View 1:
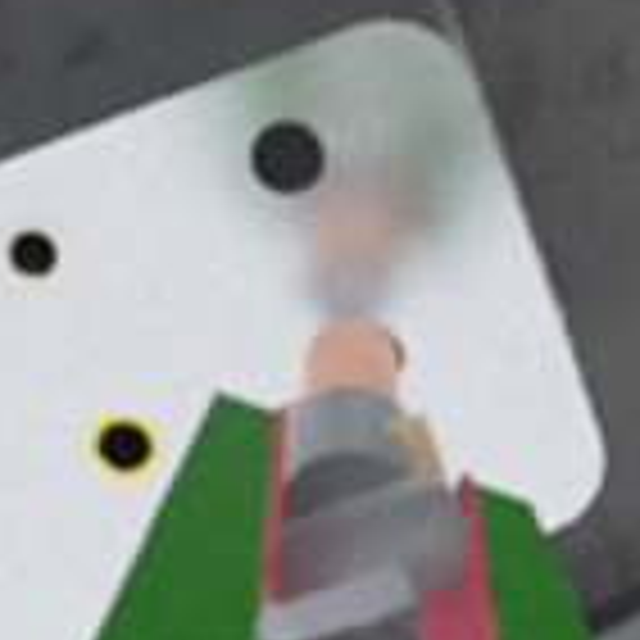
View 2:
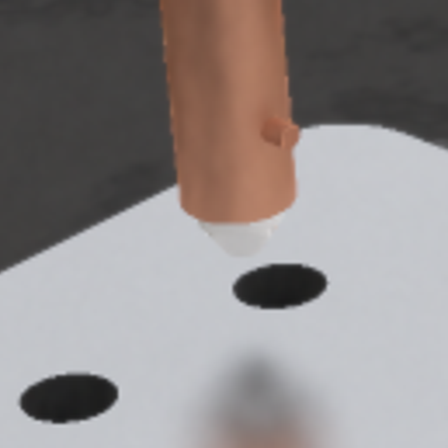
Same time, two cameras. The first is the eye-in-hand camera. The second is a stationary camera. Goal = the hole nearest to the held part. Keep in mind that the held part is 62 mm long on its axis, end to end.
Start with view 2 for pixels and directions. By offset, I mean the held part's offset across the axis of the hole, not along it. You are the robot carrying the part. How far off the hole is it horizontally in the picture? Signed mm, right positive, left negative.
-3.0 mm

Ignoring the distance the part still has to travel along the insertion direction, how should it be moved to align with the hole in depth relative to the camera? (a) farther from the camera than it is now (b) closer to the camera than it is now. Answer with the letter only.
a

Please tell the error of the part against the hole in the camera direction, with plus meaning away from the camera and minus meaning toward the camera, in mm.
-3.4 mm
